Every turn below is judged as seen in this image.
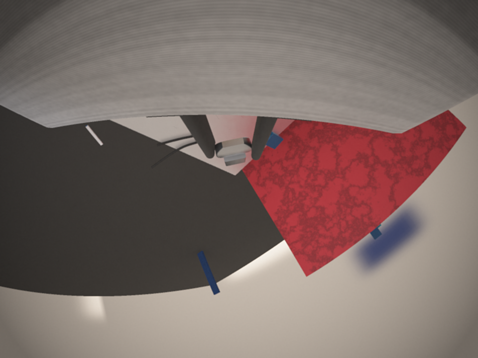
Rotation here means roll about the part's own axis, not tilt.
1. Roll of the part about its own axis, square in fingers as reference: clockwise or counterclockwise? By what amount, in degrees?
Counterclockwise, 14°
